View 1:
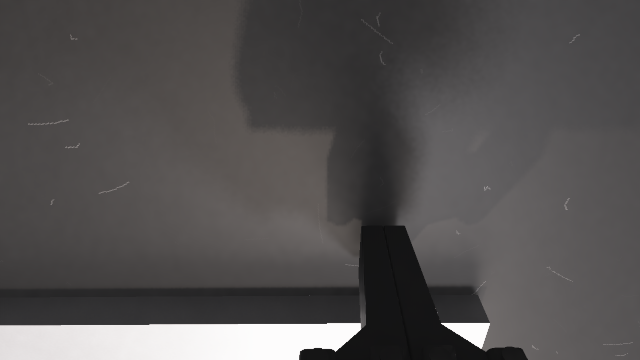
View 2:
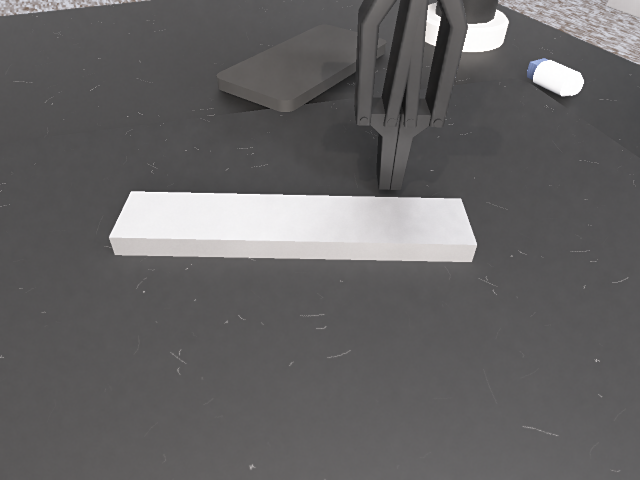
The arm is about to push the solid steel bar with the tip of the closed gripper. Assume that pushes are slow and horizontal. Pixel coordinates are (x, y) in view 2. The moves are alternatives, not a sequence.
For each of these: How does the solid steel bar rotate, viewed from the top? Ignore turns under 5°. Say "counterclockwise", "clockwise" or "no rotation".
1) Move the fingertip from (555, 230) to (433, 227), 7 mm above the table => no rotation
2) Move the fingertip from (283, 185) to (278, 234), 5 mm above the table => counterclockwise
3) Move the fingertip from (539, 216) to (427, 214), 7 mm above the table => no rotation
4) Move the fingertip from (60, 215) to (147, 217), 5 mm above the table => no rotation
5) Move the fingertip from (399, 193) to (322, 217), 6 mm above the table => clockwise
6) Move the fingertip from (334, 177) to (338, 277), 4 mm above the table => clockwise
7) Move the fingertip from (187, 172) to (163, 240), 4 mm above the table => counterclockwise
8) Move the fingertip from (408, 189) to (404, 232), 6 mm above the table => clockwise
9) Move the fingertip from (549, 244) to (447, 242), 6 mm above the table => no rotation
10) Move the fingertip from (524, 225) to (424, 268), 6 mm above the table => clockwise
